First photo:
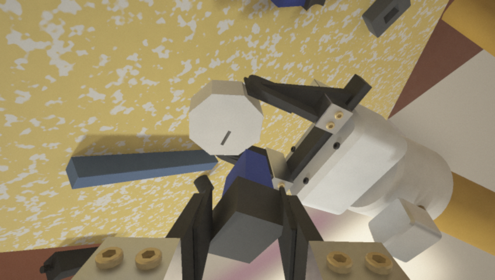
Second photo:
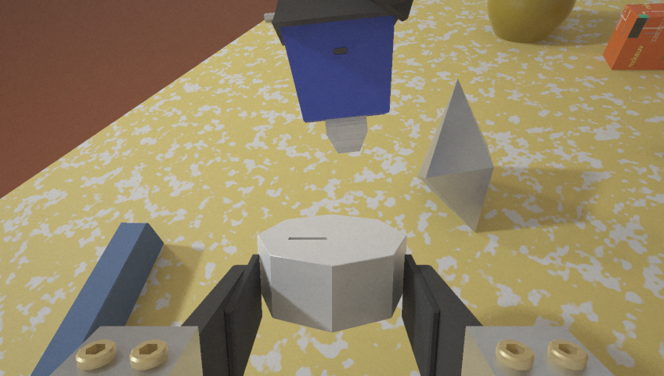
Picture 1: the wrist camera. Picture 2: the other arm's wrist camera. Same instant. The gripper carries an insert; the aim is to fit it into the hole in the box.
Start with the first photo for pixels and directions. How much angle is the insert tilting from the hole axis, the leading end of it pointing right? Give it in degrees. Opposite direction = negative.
6

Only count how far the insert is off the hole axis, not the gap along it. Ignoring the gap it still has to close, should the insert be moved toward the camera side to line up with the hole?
No

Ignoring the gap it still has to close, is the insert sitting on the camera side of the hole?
Yes

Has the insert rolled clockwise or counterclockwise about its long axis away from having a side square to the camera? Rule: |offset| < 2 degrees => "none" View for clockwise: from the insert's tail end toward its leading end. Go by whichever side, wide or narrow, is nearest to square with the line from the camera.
clockwise

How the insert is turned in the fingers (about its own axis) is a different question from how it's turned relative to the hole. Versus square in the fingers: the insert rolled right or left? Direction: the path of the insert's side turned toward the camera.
right

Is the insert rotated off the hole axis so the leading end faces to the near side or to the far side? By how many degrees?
near side, 3 degrees

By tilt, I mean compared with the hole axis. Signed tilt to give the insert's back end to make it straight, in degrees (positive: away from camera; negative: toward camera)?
-3°
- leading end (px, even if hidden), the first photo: (245, 154)
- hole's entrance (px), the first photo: (225, 138)
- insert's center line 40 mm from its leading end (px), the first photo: (243, 223)
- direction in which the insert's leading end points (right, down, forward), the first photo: [0.01, -0.64, 0.77]
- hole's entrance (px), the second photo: (307, 238)
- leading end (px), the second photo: (348, 152)
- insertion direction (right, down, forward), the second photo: [0.00, 0.98, 0.20]
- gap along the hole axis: 26 mm
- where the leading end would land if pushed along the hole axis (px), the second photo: (348, 243)
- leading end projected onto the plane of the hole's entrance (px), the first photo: (241, 126)

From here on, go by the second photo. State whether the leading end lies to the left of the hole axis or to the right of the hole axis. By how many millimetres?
right, 12 mm

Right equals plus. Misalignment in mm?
12 mm

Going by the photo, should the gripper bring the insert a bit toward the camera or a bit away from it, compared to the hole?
A bit away from the camera, 5 mm.
